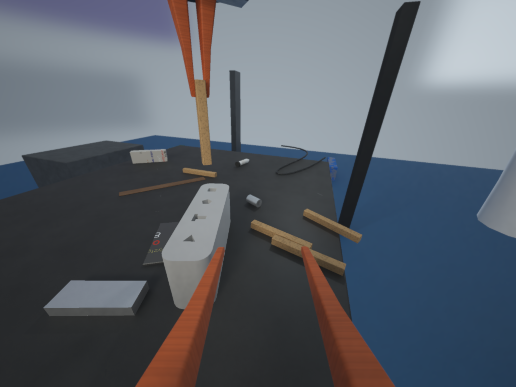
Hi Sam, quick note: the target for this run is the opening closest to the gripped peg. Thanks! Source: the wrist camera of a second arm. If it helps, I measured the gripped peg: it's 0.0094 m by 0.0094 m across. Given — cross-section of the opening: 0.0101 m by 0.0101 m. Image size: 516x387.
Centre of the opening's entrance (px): (212, 189)
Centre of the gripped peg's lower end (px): (206, 163)
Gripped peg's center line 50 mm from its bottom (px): (202, 116)
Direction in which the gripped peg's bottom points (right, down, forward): [-0.04, 0.89, 0.45]
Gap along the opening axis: 35 mm
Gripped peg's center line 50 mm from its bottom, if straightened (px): (202, 116)
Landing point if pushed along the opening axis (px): (209, 191)
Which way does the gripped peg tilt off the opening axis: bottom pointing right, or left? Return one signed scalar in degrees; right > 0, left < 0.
0
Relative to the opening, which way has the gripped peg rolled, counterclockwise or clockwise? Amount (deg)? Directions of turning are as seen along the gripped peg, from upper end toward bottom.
Unclear from this view: somewhere between 6° clockwise and 49° counterclockwise. I'd look again from closer, or from another side.
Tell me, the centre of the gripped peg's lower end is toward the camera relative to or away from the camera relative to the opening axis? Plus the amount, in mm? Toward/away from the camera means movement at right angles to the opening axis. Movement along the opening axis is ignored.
Unclear from this view: somewhere between 10 mm toward and 3 mm away. I'd look again from closer, or from another side.
